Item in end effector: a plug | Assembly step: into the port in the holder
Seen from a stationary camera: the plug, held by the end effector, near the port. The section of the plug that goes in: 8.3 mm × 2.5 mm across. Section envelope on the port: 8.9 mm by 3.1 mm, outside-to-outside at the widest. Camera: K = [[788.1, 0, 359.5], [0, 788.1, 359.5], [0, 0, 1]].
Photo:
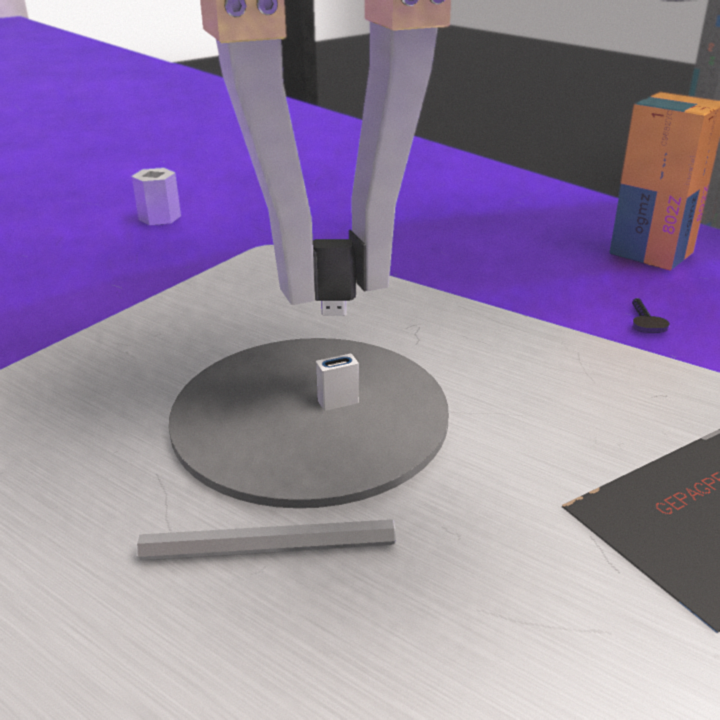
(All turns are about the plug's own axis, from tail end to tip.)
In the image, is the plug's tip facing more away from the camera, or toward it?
Away
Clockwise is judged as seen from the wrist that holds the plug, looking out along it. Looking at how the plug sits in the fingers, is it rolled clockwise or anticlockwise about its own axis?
Clockwise
